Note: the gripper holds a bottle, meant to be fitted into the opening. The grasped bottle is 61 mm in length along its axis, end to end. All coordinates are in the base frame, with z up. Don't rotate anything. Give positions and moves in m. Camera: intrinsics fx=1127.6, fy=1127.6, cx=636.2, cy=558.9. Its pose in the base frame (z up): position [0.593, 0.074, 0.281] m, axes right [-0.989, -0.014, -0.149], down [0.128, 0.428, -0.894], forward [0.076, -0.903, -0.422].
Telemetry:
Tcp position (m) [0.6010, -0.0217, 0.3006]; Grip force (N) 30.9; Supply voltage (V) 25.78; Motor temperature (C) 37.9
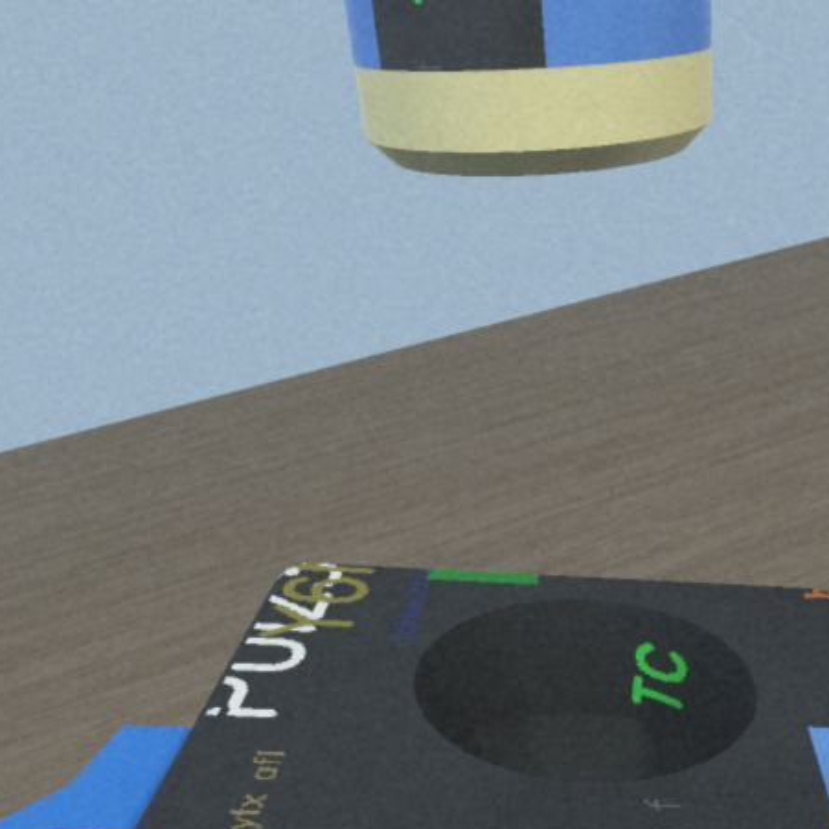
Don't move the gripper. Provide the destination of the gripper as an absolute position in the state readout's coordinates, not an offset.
[0.6010, -0.0217, 0.3006]
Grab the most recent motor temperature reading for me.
37.9 C
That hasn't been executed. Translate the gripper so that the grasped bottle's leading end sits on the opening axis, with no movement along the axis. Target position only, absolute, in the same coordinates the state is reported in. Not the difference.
[0.5946, -0.0195, 0.2992]
